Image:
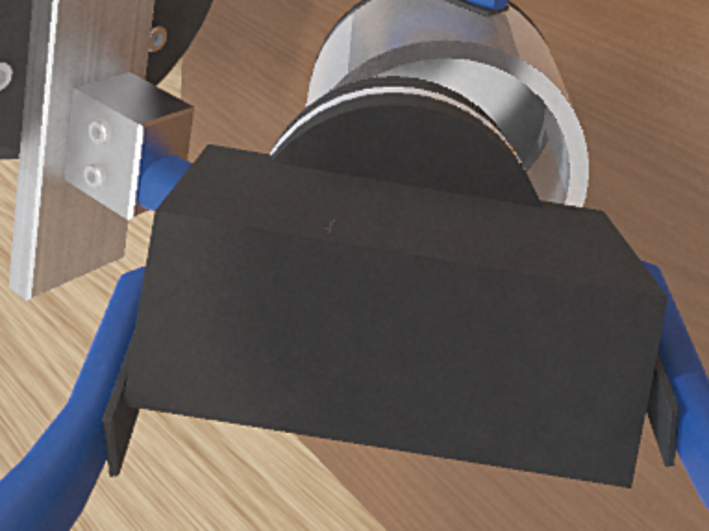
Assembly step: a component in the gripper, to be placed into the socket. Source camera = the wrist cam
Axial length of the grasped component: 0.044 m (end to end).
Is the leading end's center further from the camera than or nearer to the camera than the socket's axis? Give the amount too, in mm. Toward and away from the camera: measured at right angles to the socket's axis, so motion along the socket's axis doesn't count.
1.0 mm nearer
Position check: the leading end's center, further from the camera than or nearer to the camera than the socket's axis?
Nearer
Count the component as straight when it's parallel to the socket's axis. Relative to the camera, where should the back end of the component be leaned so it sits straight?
Away from the camera
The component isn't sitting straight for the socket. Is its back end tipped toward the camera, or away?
Toward
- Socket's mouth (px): (443, 177)
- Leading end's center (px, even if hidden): (392, 197)
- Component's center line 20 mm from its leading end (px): (393, 251)
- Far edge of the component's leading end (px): (399, 301)
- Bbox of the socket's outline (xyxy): [315, 58, 569, 287]
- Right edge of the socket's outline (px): (570, 169)
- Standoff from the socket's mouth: 6.0 mm
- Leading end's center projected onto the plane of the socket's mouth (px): (392, 172)
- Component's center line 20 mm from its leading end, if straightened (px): (393, 300)
